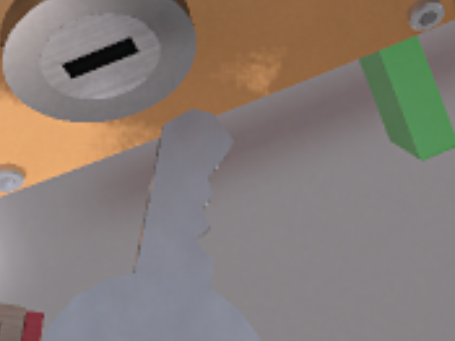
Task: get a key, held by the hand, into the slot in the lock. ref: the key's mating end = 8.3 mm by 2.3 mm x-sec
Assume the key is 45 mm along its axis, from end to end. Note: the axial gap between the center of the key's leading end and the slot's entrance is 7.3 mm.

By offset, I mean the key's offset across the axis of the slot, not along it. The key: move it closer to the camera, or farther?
Closer
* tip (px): (200, 115)

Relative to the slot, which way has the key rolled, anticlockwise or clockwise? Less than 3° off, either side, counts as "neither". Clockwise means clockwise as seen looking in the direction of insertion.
clockwise
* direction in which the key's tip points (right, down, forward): [0.17, -0.77, 0.61]

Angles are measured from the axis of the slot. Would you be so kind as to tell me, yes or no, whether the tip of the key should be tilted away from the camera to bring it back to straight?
Yes

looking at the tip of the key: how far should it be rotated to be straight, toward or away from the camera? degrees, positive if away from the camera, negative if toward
+6°

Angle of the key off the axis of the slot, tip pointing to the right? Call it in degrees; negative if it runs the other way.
21

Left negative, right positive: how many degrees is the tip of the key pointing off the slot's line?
21°
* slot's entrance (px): (100, 58)
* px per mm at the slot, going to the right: 8.5
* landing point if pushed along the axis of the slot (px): (188, 71)
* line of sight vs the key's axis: 58°
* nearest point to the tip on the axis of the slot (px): (109, 104)
